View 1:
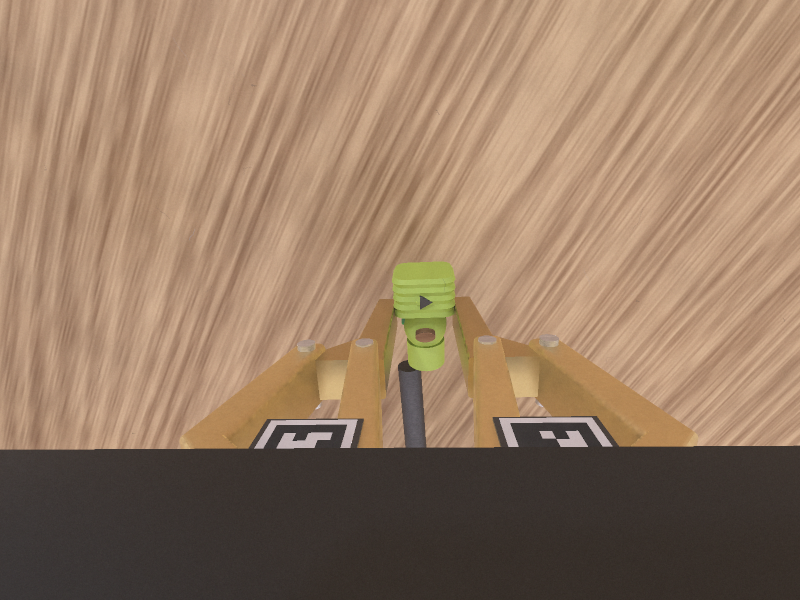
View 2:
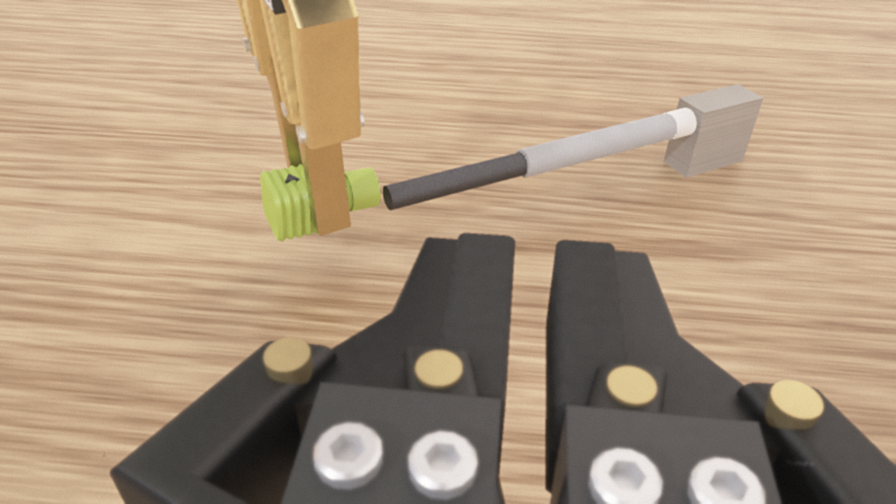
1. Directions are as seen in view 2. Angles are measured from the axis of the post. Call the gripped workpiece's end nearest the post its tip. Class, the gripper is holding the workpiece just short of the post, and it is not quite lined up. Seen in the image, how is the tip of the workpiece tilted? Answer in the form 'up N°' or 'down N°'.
down 3°

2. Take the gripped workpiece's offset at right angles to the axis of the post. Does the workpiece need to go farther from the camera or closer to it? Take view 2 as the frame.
Closer to the camera, by 4.7 mm.

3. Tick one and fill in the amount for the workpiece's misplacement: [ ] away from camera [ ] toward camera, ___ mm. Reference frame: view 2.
Away from camera, 4.7 mm

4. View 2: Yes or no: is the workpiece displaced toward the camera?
No

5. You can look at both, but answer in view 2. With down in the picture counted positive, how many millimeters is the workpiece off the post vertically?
-5.1 mm

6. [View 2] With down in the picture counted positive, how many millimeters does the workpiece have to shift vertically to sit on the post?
5.1 mm

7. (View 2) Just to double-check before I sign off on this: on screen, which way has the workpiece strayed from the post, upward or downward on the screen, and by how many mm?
Upward, 5.1 mm
